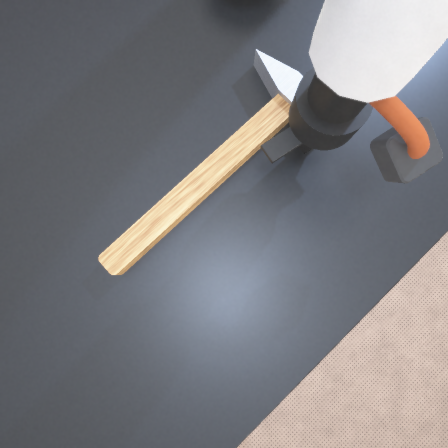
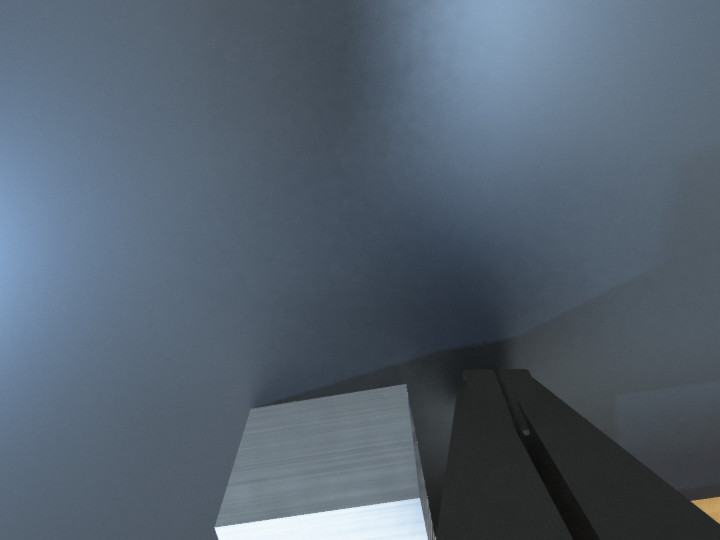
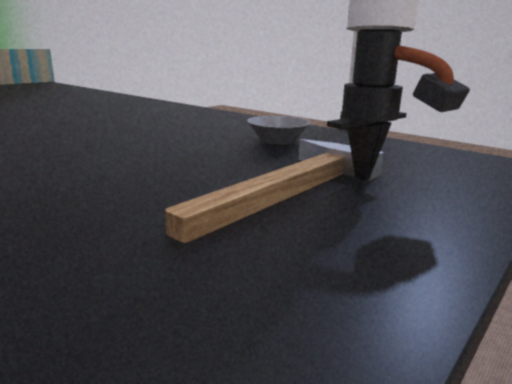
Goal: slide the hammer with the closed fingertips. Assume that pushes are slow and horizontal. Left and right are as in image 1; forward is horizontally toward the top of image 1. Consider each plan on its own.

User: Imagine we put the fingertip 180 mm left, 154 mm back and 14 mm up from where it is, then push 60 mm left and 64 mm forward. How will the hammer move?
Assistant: It slides, and turns clockwise by about 15° (seen from above).

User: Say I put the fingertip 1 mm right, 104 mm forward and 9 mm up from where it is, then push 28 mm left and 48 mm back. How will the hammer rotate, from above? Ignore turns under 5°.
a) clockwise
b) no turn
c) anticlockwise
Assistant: c

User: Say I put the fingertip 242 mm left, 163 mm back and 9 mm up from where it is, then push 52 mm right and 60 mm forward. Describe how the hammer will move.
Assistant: It slides along with almost no turn.

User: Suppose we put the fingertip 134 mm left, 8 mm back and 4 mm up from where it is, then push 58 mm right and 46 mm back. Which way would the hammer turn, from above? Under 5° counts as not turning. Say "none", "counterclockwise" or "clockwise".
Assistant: counterclockwise

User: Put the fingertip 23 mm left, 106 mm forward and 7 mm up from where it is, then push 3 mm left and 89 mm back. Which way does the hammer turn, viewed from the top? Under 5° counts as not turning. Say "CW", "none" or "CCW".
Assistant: CCW

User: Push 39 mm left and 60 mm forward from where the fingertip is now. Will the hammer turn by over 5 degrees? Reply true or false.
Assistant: true

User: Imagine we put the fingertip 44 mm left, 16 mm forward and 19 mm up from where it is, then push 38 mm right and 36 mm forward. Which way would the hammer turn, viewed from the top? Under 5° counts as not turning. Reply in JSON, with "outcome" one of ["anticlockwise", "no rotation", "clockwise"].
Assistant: {"outcome": "no rotation"}

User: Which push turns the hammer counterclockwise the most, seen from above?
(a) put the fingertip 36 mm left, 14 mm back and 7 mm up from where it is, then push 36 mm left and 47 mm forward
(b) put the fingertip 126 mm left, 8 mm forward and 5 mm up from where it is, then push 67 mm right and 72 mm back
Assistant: (b)
